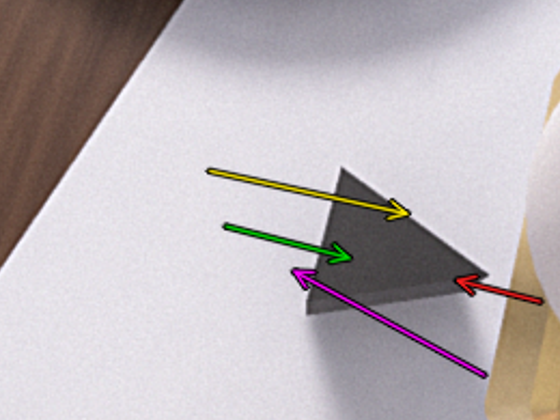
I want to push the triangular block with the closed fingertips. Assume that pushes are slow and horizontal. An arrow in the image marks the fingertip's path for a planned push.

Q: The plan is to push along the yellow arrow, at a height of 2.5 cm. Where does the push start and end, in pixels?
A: From [209, 171] to [406, 213]

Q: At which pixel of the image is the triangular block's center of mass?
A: [374, 257]

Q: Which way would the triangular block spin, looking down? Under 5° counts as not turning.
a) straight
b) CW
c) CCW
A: b
